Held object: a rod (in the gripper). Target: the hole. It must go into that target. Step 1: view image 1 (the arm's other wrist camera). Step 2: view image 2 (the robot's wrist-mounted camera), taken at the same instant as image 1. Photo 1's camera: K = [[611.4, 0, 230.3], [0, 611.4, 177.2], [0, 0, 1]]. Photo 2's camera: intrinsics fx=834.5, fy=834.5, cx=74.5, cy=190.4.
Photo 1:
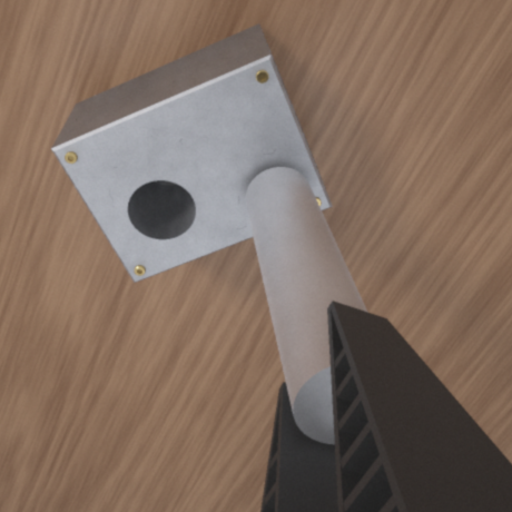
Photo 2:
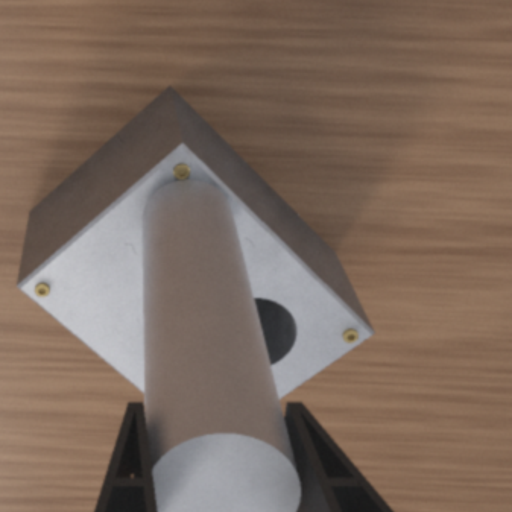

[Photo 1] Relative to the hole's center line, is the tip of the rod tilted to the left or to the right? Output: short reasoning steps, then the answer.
Tip at (278,197)
50 mm back along its center line: (303,272)
If it were straight, that would be at (296,275)
The difference has a component of 7.3 px to the right
At about 3.3 px/mm, that's 7.3 / 3.3 = 2.2 mm
Its rear end leans asin(2.2 / 50) = 3° that way, so its tip points to the left
So: left
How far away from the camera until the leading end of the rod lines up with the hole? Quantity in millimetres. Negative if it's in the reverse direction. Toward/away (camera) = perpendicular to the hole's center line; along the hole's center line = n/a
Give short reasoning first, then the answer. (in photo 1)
Photo 1: tip at (278,197), hole at (161,210)
Photo 2: tip at (187,221), hole at (252,334)
Let g be the gap along the axis, d the offset away from photo 1's camera, and s the offset to the right in photo 1
s ≈ 44.3 mm
In photo 1 it looks -10.1 mm out along the axis: 0.5 g + 0.85 d - 0.16 s = -10.1
In photo 2 it looks -33.8 mm out along the axis: 0.6 g - 0.09 d - 0.8 s = -33.8
Solving: g = 2.0 mm, d = -4.7 mm
So: +4.7
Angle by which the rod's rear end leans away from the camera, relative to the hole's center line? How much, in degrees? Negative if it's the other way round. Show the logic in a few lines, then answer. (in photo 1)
If it were straight, the rod would be seen about 29° from end-on
It's seen about 29° from end-on
Its rear end leans 29 - 29 = 0°
So: 0
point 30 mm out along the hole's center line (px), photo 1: (156,254)
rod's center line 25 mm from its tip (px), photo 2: (193,265)
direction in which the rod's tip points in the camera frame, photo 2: [0.07, -0.41, 0.91]
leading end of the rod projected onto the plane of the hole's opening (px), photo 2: (186,218)
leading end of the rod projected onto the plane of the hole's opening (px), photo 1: (278,194)
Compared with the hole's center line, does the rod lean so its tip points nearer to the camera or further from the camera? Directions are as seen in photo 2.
further
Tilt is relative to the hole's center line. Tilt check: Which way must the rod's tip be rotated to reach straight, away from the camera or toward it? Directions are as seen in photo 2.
The tip must be rotated 2° toward the camera.
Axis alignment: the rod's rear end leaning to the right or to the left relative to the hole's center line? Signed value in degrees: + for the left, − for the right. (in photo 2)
+1
